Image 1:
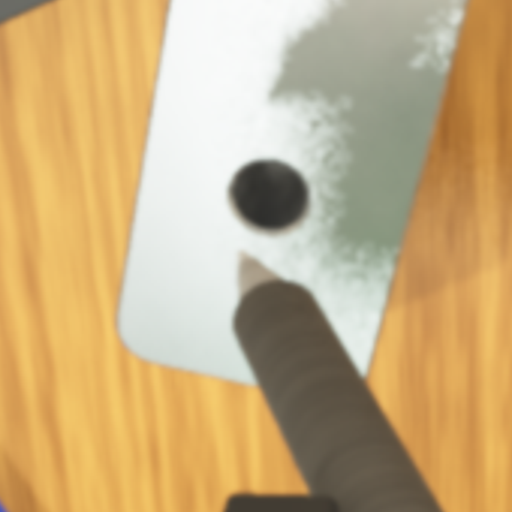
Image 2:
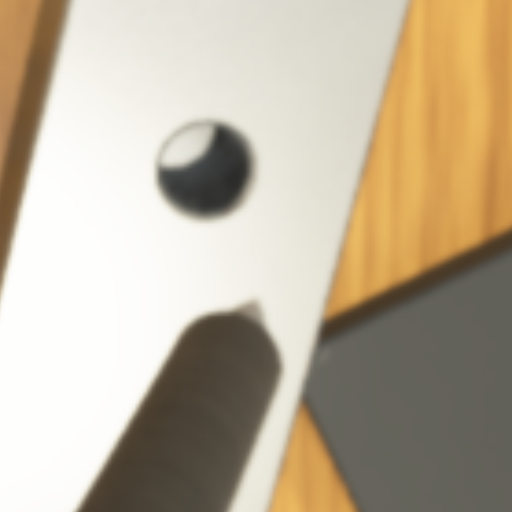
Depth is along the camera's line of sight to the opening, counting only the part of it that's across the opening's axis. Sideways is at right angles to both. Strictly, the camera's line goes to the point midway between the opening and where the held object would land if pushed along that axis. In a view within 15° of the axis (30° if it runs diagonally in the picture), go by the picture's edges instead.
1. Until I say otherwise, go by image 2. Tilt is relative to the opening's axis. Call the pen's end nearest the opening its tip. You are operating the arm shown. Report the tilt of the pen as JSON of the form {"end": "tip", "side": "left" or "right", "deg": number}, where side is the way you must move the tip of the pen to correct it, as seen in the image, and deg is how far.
{"end": "tip", "side": "left", "deg": 19.6}
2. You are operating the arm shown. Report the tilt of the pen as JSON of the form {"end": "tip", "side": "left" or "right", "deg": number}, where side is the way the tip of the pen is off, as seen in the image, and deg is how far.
{"end": "tip", "side": "right", "deg": 19.6}
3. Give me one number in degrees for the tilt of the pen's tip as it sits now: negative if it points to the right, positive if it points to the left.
-19.6°
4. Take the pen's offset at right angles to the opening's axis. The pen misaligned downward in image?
Yes
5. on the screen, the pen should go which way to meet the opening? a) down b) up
b
